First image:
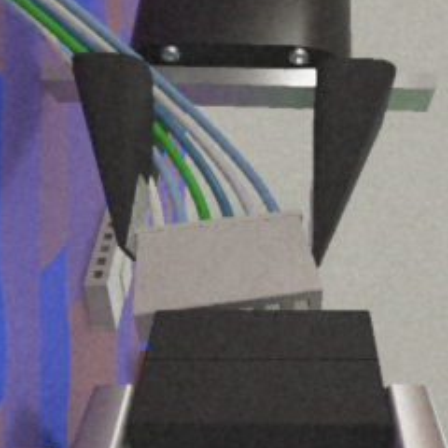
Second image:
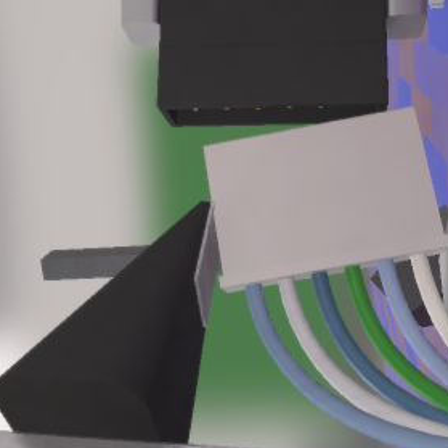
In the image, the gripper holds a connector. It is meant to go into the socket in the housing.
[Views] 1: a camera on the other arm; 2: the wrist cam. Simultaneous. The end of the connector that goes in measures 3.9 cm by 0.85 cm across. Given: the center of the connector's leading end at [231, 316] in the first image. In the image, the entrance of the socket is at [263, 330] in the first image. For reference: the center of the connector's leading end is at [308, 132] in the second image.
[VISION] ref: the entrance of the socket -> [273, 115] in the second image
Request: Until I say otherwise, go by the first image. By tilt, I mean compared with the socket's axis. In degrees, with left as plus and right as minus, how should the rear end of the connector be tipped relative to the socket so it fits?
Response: -10°
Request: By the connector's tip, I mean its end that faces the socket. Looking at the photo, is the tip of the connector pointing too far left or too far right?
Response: It's pointing too far right.
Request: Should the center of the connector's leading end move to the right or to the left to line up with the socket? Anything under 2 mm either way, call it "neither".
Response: right
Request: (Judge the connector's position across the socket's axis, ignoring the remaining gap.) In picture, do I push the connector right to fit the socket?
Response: Yes
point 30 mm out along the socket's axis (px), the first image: [265, 232]
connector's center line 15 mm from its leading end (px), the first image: [224, 264]
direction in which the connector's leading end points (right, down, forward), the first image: [0.18, 0.46, -0.87]
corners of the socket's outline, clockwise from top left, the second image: [165, 109], [379, 105], [376, 121], [176, 125]
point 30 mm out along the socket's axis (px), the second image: [272, 273]
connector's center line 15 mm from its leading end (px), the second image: [323, 209]
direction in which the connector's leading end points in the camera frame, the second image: [-0.17, -0.96, 0.24]
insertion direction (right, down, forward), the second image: [0.00, -0.98, 0.21]
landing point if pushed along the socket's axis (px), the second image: [308, 114]
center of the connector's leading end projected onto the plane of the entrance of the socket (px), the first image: [230, 330]
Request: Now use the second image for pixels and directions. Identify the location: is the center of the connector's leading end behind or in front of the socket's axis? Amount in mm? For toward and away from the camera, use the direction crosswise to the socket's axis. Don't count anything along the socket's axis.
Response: in front, 0.4 mm
